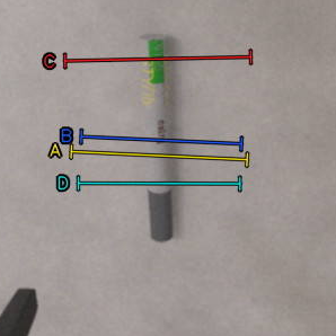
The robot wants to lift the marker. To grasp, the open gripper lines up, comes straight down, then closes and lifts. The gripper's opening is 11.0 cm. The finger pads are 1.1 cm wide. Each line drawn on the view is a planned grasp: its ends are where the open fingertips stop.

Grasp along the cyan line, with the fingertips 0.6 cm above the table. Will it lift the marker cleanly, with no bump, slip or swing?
Yes.
